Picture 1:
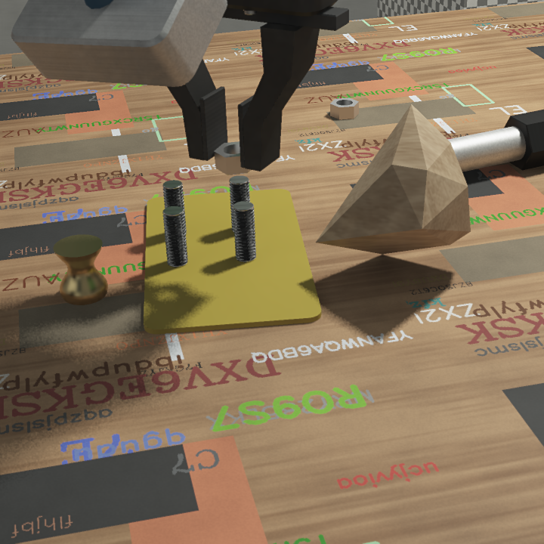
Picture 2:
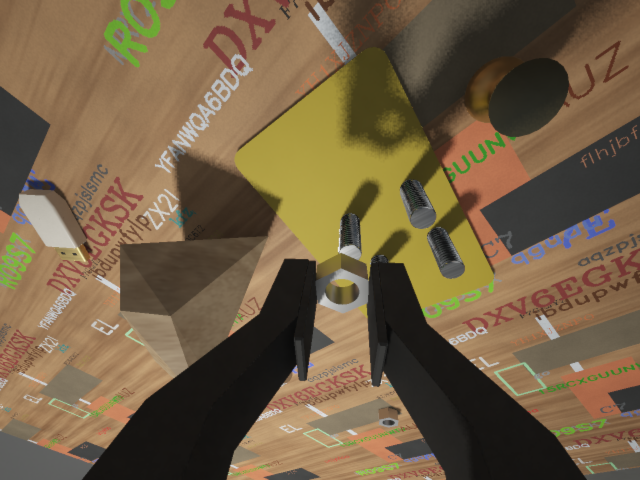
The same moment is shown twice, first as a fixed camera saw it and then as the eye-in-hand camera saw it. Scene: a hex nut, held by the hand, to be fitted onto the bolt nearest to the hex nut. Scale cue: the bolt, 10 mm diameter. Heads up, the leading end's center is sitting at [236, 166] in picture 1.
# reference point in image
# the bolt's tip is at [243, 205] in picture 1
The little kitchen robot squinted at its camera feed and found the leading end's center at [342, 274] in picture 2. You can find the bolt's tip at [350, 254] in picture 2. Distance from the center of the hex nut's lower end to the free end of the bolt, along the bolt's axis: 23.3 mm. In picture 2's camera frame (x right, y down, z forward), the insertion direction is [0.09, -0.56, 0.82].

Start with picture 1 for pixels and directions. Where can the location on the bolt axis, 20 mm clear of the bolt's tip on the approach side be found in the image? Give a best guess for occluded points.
[241, 165]
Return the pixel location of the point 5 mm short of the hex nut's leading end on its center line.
[235, 156]
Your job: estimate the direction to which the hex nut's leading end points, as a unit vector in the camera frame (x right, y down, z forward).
[0.08, 0.86, 0.51]
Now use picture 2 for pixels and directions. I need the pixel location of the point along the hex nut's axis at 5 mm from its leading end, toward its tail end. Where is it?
[342, 284]
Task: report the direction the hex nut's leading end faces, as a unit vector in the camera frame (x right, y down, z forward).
[0.06, -0.53, 0.85]
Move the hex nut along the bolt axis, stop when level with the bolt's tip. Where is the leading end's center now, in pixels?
[343, 236]
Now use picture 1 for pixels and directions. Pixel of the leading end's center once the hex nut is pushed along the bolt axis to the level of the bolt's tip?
[239, 214]
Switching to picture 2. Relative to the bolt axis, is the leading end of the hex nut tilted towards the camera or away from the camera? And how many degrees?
away, 2°
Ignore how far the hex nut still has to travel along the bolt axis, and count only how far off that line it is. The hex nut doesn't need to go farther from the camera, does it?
Yes, it does.
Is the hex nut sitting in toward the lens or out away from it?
in
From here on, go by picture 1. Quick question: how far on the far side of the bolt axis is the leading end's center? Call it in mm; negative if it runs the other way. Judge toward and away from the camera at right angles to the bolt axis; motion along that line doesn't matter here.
-9
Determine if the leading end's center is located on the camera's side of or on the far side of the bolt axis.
camera's side
